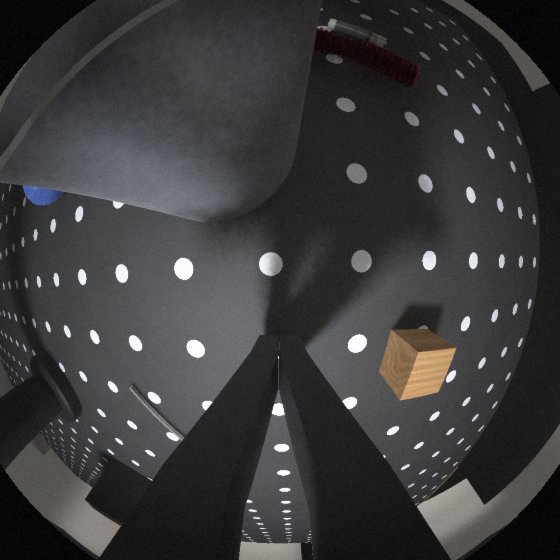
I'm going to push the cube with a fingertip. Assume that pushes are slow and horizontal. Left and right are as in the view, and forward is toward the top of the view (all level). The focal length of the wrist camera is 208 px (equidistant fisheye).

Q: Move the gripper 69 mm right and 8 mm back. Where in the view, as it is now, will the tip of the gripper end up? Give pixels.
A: (401, 357)

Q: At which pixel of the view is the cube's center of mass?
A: (416, 361)

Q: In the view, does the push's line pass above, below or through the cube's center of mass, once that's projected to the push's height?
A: Through it

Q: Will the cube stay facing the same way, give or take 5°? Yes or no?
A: Yes

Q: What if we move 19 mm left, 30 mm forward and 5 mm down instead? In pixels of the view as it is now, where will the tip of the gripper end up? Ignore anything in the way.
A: (239, 291)

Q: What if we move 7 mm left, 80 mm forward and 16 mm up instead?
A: (258, 170)

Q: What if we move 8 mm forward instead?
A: (278, 339)

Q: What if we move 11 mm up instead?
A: (278, 365)
